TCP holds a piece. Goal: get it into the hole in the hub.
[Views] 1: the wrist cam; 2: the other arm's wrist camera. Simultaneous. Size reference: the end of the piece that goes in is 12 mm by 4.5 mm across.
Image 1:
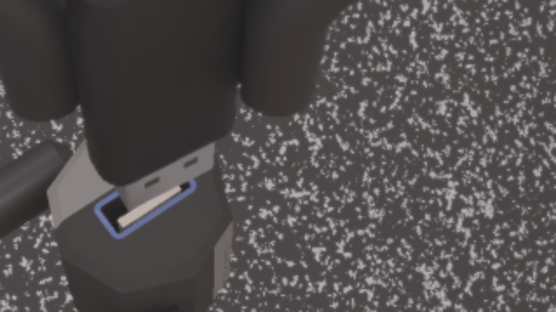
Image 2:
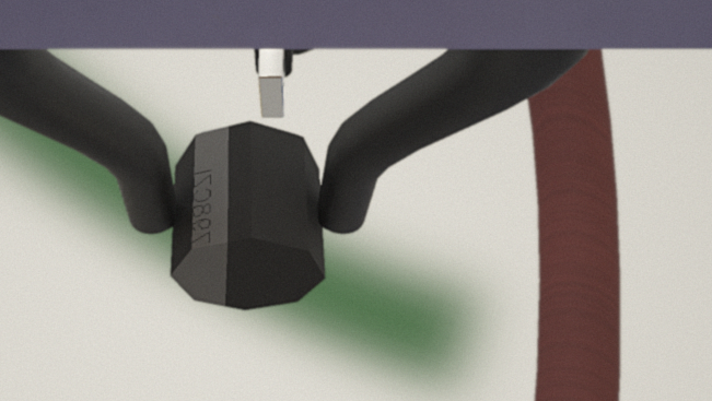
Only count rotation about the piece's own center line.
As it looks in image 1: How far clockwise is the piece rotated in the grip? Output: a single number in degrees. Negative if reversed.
-28

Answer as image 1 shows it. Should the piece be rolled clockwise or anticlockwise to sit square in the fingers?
Clockwise
